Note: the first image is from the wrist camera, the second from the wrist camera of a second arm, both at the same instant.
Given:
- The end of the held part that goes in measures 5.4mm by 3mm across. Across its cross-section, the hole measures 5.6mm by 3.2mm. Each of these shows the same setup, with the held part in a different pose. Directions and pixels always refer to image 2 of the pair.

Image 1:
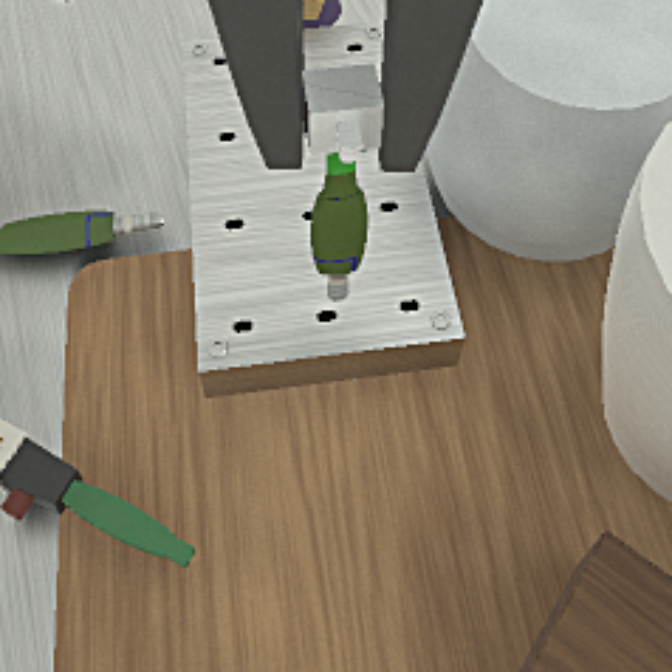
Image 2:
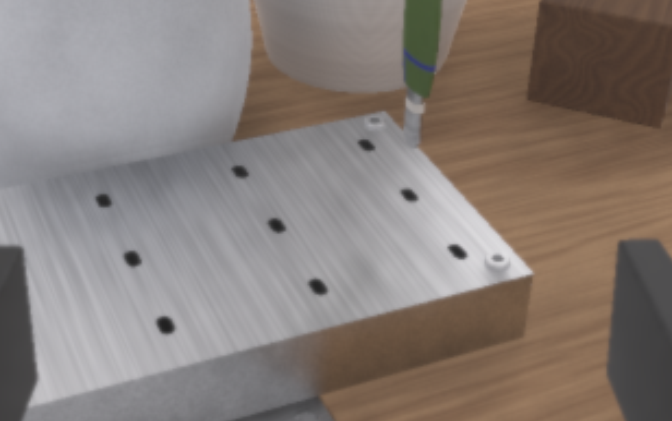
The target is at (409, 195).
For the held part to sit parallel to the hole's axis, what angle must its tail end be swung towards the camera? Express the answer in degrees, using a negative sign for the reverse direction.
0
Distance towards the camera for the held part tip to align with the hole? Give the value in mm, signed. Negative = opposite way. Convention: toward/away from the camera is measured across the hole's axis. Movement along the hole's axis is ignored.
3
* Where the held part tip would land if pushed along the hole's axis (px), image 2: (408, 187)

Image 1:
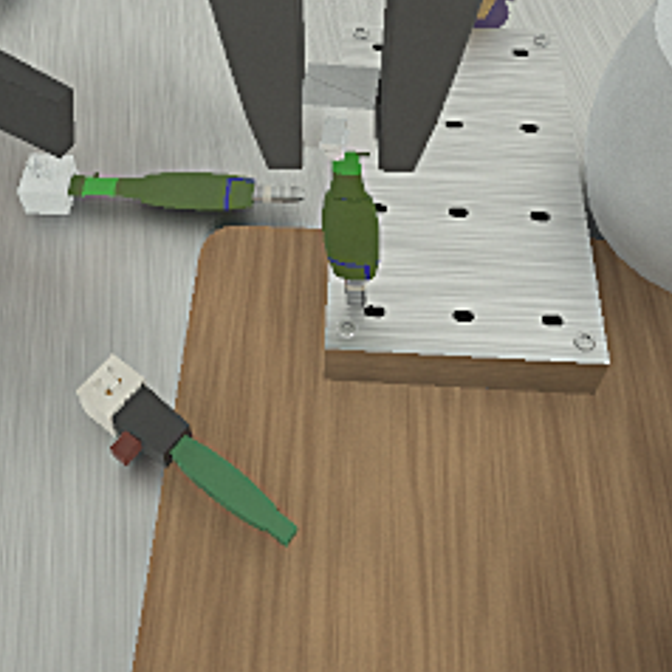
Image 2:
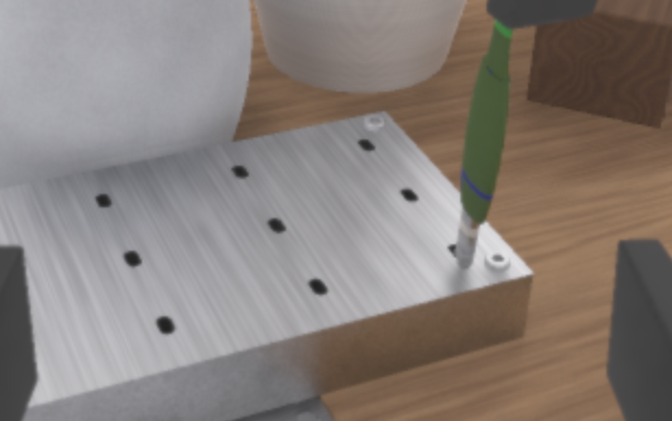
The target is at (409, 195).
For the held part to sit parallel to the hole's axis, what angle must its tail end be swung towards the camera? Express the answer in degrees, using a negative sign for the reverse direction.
-3
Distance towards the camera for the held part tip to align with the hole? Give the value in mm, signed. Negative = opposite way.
-24
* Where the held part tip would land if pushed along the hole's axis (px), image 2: (462, 265)
